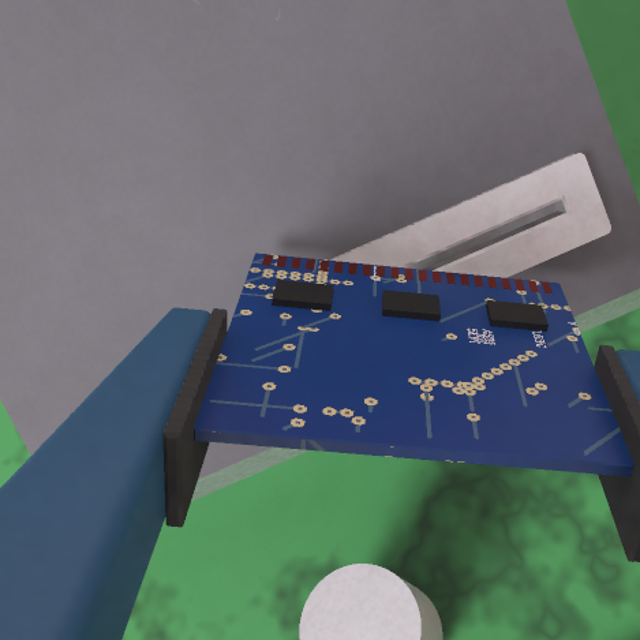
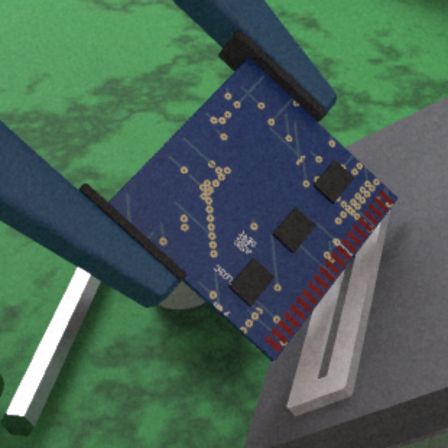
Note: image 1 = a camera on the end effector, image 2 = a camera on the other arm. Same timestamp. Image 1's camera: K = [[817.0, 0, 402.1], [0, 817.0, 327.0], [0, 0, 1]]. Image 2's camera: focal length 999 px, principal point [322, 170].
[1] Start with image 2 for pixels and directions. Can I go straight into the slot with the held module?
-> No. Swing the held module's back end 8 degrees right and 17 degrees toward the camera, pivoting on its leading end. Roll it 29 degrees counterclockwise, as seen from its back end. Move the held module 2 mm left and 2 mm toward the camera. Then guide it straight in.
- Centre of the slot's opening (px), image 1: [425, 266]
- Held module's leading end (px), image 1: [408, 272]
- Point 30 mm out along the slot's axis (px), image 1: [450, 294]
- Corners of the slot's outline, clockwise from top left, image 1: [284, 320], [562, 199], [567, 212], [290, 332]
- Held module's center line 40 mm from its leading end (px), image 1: [416, 440]
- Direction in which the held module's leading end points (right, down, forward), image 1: [-0.01, -0.49, 0.87]
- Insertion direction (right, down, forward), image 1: [-0.06, -0.18, 0.98]
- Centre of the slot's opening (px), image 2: [340, 293]
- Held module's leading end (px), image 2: [338, 275]
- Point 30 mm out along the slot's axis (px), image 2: [250, 181]
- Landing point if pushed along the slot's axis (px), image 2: [345, 283]
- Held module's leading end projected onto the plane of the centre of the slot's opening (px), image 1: [407, 270]
